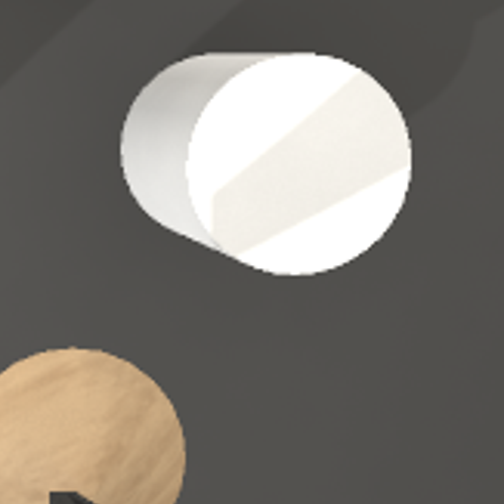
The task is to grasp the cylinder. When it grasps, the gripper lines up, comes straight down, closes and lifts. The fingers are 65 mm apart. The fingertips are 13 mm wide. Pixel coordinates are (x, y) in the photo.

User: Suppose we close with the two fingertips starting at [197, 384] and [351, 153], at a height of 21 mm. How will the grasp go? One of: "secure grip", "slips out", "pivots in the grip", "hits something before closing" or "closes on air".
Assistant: hits something before closing
